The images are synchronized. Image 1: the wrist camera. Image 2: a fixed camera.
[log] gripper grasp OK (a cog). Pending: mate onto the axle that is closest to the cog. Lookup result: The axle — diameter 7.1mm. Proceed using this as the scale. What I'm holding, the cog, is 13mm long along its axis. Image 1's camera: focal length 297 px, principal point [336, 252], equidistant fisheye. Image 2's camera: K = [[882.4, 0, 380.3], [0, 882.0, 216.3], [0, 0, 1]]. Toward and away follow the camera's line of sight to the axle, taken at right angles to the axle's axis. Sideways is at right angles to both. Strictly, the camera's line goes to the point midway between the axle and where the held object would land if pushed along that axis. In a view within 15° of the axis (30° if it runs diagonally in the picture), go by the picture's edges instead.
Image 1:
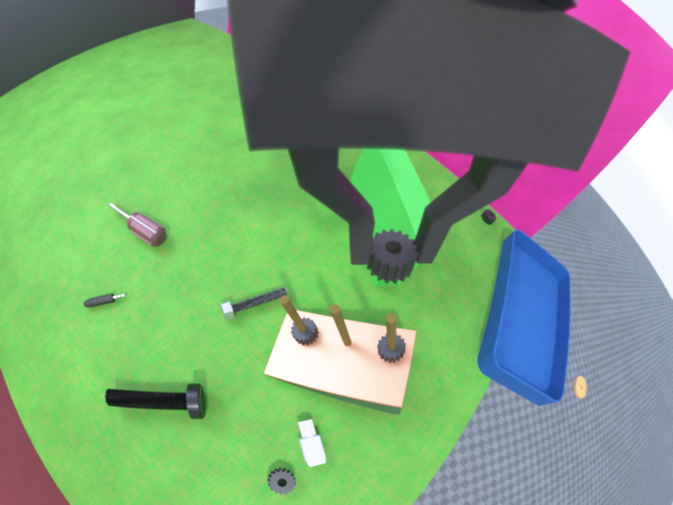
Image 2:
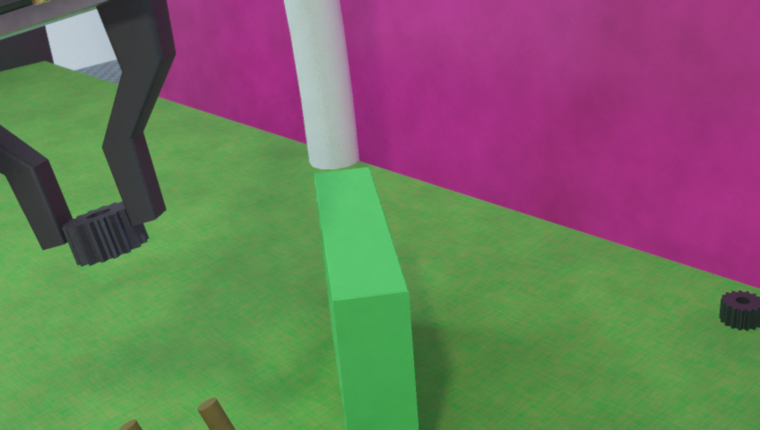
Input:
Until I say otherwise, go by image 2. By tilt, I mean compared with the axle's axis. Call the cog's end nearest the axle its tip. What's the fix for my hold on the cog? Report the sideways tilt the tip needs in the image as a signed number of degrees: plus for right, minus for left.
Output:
9°
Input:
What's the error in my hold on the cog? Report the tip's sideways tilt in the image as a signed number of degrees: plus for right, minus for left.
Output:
-9°
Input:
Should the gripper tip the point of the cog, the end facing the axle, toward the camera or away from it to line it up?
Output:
Toward the camera
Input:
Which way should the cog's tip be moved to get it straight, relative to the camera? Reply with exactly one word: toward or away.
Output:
toward
